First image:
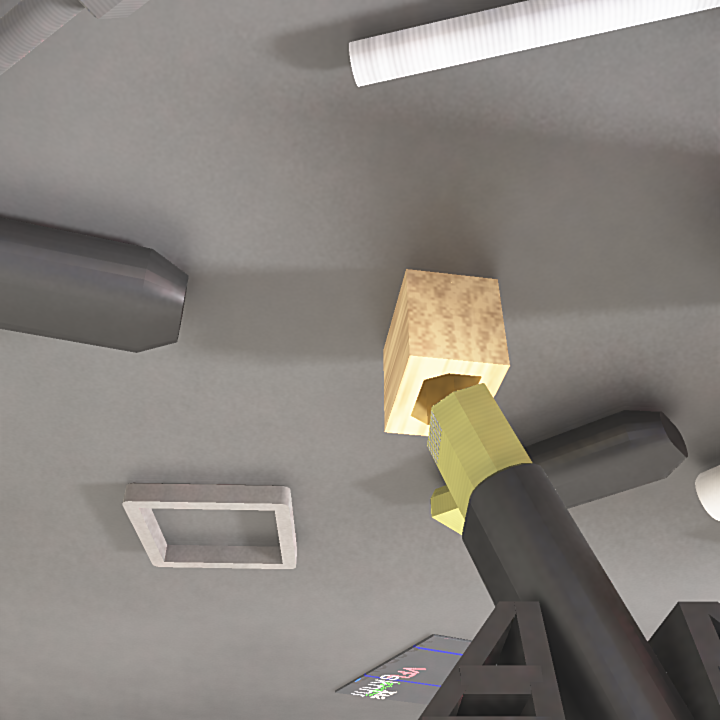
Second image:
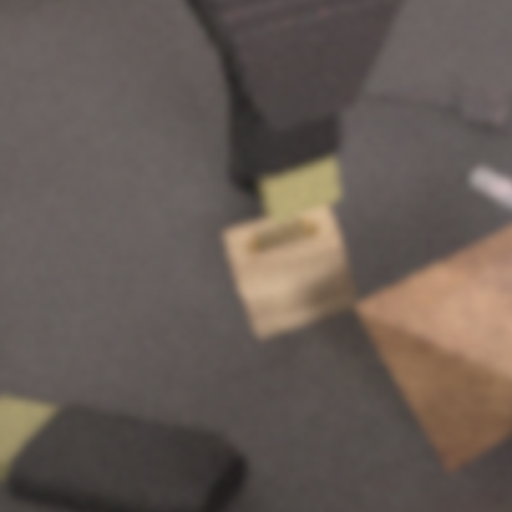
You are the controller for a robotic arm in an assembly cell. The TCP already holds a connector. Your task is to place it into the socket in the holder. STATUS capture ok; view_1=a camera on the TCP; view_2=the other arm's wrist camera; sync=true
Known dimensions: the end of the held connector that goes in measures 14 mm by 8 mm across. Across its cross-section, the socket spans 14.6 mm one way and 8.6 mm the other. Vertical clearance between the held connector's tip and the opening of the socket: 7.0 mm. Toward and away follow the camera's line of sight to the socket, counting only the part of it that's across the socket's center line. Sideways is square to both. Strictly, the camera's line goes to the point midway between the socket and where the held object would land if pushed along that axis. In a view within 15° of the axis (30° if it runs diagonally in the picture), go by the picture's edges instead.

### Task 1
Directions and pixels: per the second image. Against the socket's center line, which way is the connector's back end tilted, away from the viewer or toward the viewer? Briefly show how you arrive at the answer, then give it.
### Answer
If it were straight, the connector would be seen about 58° from end-on
It's seen about 39° from end-on
Its back end leans 58 - 39 = 19° toward the viewer, so its leading end points away from the viewer
Answer: Toward

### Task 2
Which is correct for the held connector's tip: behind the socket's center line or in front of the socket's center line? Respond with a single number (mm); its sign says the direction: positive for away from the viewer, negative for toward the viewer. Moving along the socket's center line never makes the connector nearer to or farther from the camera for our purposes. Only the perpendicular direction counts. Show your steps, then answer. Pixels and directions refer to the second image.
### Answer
The second image: leading end at (299, 198), socket at (281, 235)
The first image: leading end at (453, 418), socket at (443, 400)
Let g be the gap along the axis, d the offset away from the second image's camera, and s the offset to the right in the second image
s ≈ 5.6 mm
In the second image it looks 5.9 mm out along the axis: 0.84 g + 0.54 d - 0.01 s = 5.9
In the first image it looks 1.3 mm across the axis (right is positive): -0.96 d + 0.28 s = 1.3
Solving: g = 6.9 mm, d = 0.3 mm
Answer: 0.3

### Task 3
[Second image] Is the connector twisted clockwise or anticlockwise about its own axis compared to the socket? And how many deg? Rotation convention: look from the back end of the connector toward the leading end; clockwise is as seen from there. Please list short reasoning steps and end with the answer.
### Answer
Across its leading end, its midline runs from (266, 210) to (332, 186)
Matched to the socket, that would run from (264, 207) to (334, 190)
So it's rolled about 9° anticlockwise
Answer: 9° anticlockwise

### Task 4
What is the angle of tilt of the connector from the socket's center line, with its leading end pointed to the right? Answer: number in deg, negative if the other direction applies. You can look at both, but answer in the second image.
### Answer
-5
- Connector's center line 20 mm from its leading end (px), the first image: (517, 535)
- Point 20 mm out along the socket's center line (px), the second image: (254, 154)
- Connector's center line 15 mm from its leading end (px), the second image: (292, 151)
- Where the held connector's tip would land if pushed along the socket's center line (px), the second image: (308, 226)
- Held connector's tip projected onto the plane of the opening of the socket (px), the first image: (450, 380)

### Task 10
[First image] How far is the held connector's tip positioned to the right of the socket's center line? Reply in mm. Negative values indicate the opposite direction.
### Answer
1.3

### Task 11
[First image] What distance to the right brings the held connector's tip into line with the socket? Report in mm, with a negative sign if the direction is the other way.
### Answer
-1.3
